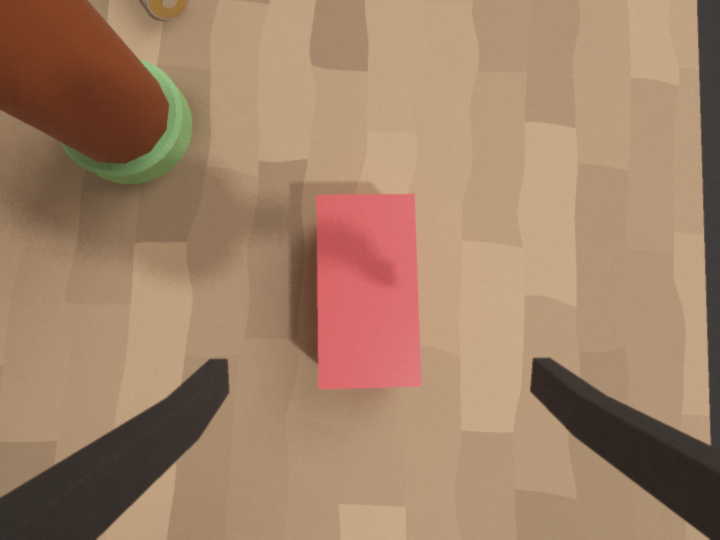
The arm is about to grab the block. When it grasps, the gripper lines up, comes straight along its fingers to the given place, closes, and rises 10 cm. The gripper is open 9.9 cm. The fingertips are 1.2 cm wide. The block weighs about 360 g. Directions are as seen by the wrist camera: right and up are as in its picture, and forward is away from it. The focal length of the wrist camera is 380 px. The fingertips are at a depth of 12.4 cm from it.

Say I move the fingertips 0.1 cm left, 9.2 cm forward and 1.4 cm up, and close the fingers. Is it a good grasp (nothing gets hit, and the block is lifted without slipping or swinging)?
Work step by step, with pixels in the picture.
Open fingertips: [283, 306] and [457, 306]
Their height above the table: 6.5 cm
Way in: clear.
Between the pads: nothing. They close 0.5 cm short of it.
Answer: No

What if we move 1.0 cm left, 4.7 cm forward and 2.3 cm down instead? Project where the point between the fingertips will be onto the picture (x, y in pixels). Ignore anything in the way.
[352, 397]

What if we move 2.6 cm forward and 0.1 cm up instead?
[377, 354]

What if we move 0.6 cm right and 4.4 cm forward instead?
[389, 348]

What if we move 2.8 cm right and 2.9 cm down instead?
[465, 464]

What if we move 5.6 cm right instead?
[553, 375]

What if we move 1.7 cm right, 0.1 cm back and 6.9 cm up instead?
[435, 164]

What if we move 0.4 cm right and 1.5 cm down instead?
[392, 420]

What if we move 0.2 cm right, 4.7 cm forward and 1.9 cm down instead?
[379, 389]
